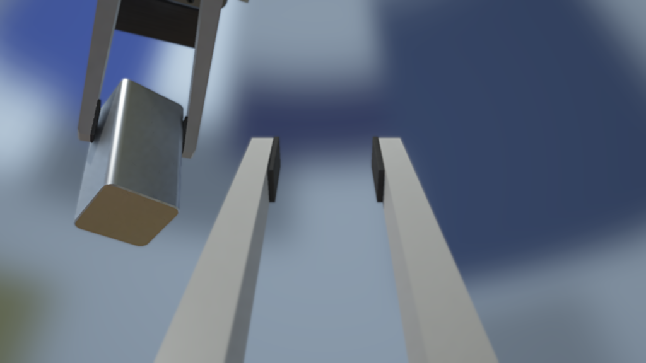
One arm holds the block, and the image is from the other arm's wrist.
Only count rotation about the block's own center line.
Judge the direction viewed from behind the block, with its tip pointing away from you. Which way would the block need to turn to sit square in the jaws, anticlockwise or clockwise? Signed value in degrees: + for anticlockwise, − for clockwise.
-21

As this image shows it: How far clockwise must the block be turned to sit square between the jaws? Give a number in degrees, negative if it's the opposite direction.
-21

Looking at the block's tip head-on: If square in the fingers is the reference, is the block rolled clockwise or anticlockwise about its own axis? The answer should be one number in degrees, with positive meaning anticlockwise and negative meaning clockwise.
-21
